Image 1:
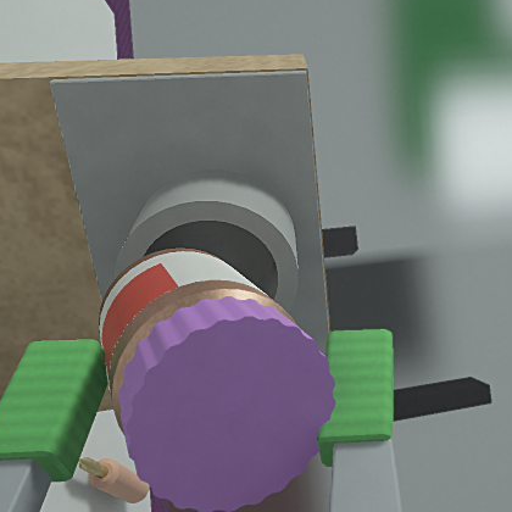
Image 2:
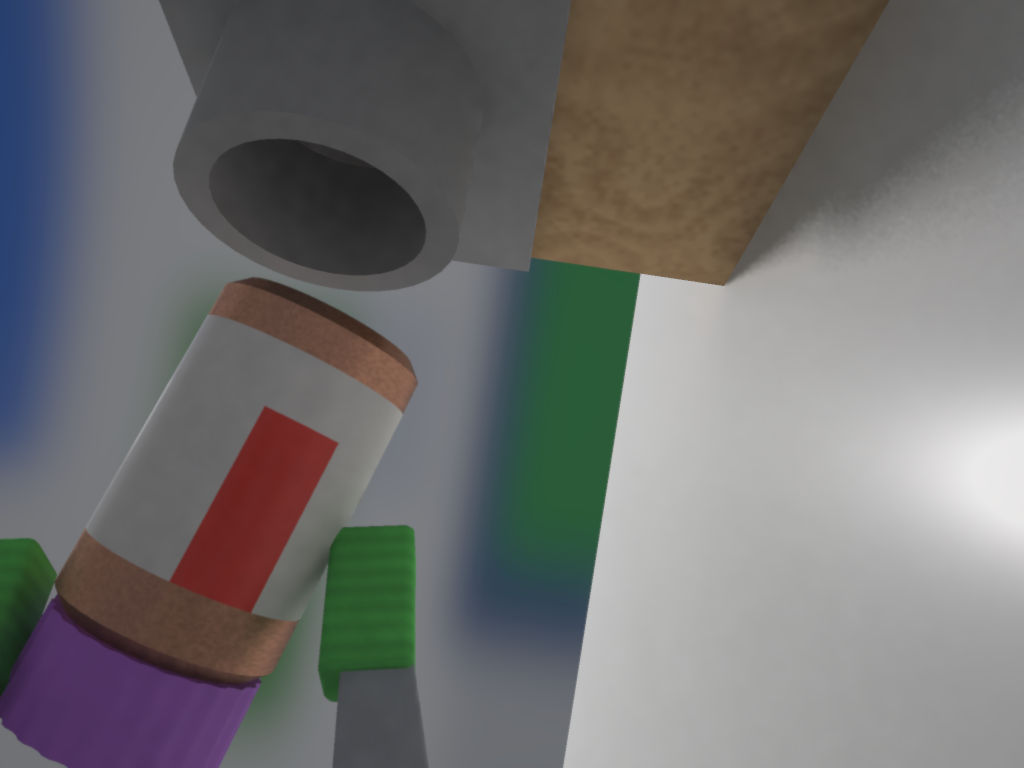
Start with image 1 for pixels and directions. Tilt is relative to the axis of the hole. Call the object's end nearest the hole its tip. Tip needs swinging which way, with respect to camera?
Toward the camera.

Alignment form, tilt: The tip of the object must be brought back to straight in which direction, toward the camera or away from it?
The tip must be brought back 17° toward the camera.

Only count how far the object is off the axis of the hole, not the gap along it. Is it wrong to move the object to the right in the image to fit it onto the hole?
No

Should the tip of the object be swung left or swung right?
It should be swung right.

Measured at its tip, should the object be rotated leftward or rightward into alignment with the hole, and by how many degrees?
Rightward, 12°

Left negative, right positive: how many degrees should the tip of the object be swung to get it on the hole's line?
12°
